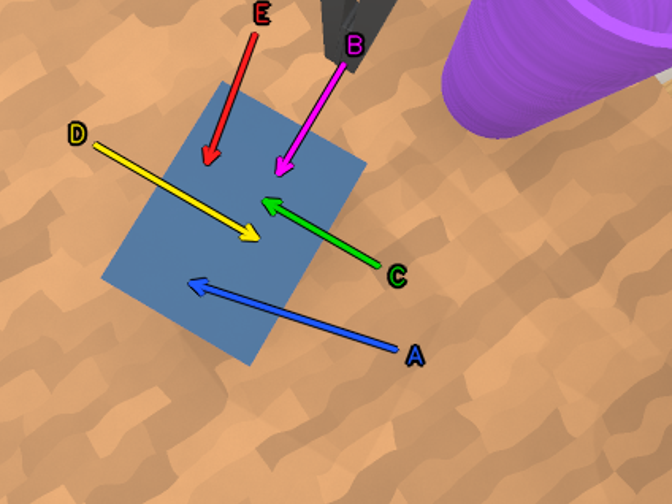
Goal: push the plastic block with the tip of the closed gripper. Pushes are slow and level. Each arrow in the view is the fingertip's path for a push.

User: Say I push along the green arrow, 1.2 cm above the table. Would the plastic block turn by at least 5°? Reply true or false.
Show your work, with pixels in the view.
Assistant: The push goes from [378, 266] to [265, 201].
In the view, it goes mostly left.
The center of mass is at [242, 228].
The push's line passes above the center of mass.
Pushing left, above the center of mass, turns it counterclockwise.
Answer: true
